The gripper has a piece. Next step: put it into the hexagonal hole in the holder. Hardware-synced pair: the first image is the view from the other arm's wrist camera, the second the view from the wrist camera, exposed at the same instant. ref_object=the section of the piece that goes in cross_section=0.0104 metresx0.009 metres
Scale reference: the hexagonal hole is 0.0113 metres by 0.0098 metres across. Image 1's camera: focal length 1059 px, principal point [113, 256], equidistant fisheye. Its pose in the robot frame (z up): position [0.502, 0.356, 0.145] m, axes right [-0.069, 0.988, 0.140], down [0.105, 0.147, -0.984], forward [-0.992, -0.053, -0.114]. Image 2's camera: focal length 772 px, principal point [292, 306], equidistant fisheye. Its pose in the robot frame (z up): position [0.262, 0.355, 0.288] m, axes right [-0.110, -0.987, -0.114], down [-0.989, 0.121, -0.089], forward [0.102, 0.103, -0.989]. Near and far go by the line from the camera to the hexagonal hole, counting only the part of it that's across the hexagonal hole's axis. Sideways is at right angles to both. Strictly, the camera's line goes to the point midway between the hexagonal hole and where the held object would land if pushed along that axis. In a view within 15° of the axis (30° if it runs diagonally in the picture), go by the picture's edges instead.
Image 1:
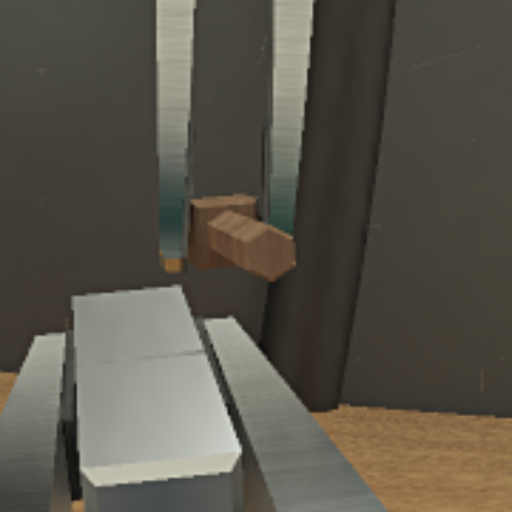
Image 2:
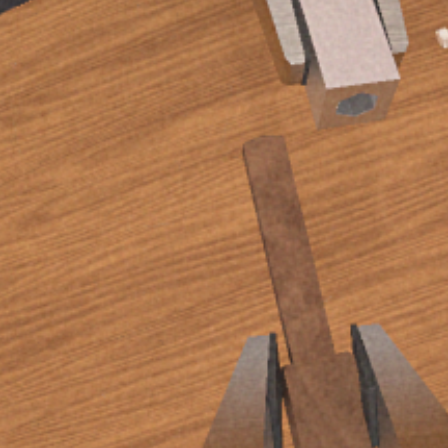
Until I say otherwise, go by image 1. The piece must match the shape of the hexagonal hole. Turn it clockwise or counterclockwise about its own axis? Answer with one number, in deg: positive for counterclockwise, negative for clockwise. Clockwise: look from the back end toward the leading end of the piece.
-1

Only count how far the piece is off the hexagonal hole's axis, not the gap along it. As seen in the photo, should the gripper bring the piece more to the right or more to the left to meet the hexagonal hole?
It should bring it more to the left.

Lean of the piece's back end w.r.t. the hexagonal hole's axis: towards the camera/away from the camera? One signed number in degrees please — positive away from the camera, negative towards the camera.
+9

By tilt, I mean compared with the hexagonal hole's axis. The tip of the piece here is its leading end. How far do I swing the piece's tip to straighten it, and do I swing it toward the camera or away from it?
9°, away from the camera

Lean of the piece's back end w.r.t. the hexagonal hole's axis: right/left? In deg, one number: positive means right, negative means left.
-4

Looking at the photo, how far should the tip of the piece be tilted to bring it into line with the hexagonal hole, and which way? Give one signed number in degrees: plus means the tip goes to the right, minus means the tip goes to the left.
-4°

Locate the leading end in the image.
[270, 253]

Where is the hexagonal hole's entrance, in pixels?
[131, 346]

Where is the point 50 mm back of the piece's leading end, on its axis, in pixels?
[227, 233]

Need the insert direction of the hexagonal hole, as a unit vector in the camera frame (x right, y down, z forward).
[0.05, 0.26, -0.96]

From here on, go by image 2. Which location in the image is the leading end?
[262, 142]

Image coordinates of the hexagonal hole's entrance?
[357, 105]

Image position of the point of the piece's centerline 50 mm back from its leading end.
[314, 368]

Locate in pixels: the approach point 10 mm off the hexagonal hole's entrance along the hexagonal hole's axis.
[368, 140]

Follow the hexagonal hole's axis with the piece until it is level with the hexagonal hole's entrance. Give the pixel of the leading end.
[251, 99]

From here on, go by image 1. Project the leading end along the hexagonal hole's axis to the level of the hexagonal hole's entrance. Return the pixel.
[283, 271]

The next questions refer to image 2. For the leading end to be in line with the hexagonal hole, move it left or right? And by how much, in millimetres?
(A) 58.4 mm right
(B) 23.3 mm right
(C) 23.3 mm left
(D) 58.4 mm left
B

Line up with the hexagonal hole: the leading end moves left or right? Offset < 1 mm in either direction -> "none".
Right
